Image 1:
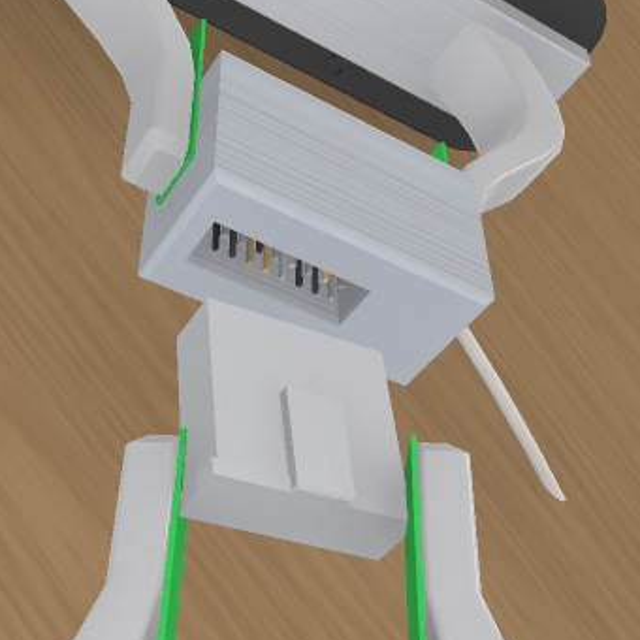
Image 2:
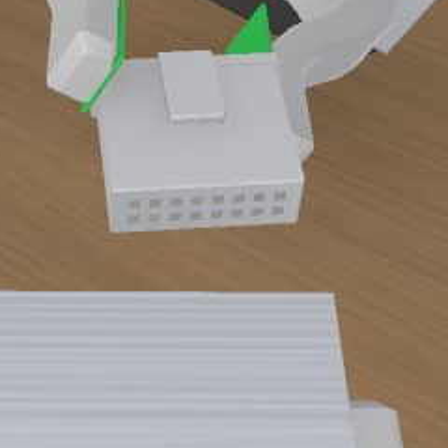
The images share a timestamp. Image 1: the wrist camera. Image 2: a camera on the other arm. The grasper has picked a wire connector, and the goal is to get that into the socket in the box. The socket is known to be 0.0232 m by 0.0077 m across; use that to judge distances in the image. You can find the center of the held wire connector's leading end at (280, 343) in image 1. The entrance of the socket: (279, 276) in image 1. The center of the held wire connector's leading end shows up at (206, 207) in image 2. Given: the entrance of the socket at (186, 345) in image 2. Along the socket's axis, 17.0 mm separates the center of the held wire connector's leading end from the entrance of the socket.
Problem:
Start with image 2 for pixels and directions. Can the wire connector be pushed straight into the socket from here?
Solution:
Not yet. Swing the wire connector's rear end 5.8° right, pivoting on its leading end. Shift the wire connector 3 mm left and 5 mm away from the camera. Then slide it straight in.

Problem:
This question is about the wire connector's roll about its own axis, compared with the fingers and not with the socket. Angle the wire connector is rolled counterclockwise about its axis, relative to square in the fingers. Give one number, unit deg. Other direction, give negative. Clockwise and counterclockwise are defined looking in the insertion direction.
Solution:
-29.6
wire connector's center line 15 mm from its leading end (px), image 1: (293, 450)
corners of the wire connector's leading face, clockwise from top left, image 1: (207, 295), (381, 350), (347, 386), (176, 336)
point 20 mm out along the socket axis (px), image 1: (278, 395)
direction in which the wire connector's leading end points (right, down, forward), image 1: [-0.10, -0.75, 0.65]
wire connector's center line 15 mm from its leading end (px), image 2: (190, 124)
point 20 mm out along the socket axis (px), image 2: (182, 218)
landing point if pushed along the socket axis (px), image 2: (212, 317)
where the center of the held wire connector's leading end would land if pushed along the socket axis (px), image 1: (281, 243)

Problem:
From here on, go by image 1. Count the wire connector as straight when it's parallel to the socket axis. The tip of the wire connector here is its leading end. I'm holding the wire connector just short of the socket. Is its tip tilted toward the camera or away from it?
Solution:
Toward the camera.

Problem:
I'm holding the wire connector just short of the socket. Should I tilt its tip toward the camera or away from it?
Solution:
Away from the camera.
